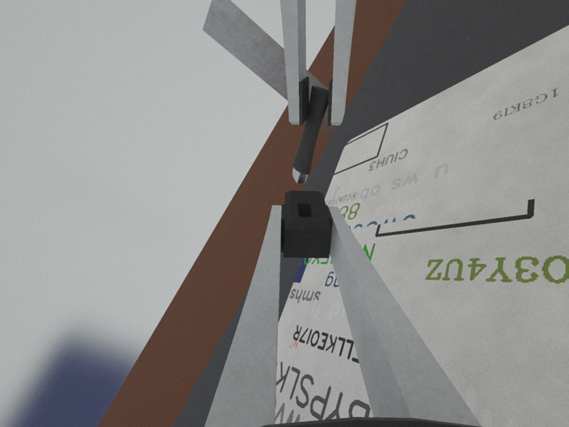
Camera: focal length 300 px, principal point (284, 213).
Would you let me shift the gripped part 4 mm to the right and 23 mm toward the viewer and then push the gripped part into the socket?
No. Tilt the gripped part's tail end 11.5° to the left and 3.1° toward the viewer, pivoting on its tip. Turn it 11.4° clockwise, as seen from its tail end. Then make that move, and guide it straight in.
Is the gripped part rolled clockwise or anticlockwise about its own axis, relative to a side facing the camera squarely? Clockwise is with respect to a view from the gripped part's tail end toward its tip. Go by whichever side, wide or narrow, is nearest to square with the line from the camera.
anticlockwise
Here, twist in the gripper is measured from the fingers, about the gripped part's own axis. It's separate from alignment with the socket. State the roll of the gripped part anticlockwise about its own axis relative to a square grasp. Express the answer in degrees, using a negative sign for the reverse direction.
25.2
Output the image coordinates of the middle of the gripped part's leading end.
(298, 179)
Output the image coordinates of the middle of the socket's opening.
(304, 210)
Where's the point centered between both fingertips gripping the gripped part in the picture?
(317, 120)
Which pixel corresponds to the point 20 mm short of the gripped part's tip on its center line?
(309, 138)
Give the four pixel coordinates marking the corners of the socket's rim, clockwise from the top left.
(297, 203), (310, 203), (312, 217), (298, 217)
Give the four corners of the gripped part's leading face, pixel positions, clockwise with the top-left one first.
(292, 175), (299, 176), (304, 184), (296, 182)
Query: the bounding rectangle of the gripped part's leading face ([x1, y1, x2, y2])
[292, 175, 304, 184]
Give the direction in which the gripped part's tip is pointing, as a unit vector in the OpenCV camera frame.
[-0.22, 0.86, 0.46]
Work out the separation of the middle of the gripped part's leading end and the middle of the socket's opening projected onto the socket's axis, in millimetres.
3
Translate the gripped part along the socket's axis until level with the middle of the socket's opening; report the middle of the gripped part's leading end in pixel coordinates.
(297, 186)
